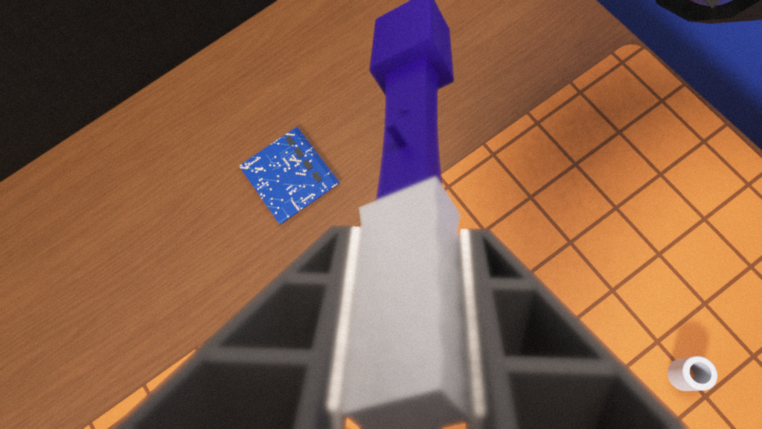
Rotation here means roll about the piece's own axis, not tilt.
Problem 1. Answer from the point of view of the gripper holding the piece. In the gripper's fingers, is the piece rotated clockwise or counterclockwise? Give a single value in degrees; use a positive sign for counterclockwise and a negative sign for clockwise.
+29
